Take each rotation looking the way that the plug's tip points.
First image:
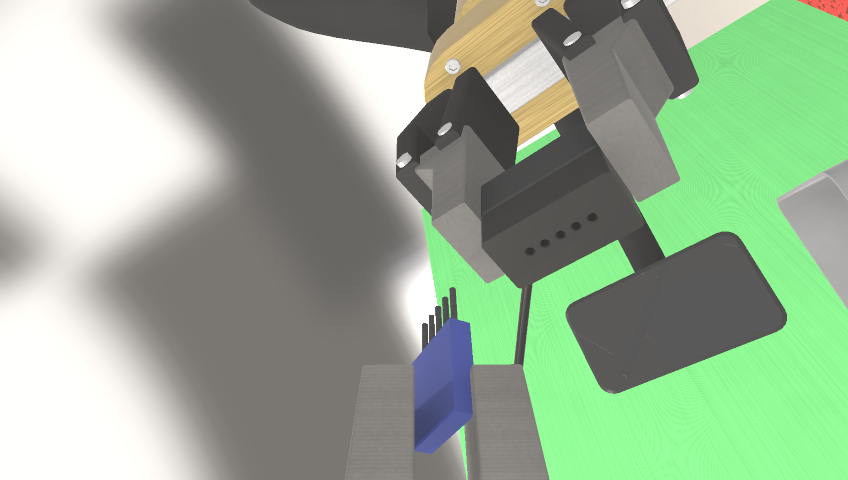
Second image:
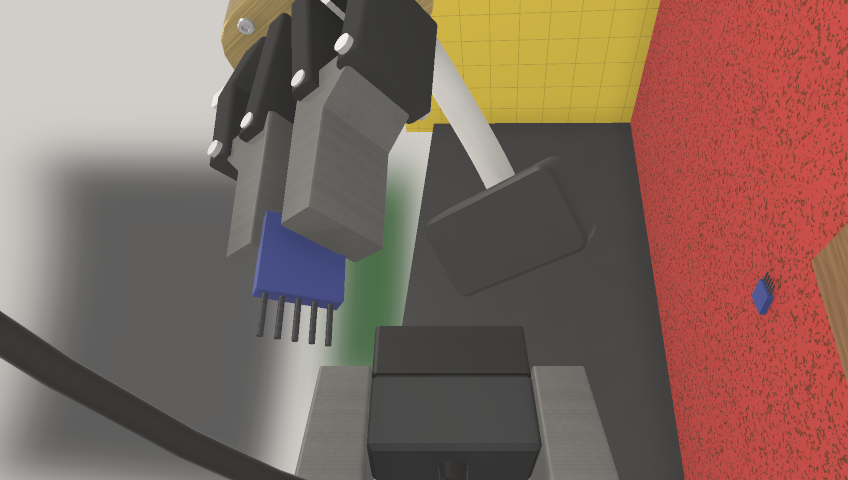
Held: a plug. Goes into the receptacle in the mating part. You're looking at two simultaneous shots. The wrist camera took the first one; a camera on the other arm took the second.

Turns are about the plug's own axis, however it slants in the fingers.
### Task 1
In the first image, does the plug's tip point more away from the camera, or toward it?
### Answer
away
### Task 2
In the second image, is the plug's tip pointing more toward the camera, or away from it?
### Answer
toward
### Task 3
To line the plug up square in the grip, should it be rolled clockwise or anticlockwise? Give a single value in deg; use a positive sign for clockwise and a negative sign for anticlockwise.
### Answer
-24
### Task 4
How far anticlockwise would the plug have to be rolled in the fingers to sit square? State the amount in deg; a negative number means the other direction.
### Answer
+24
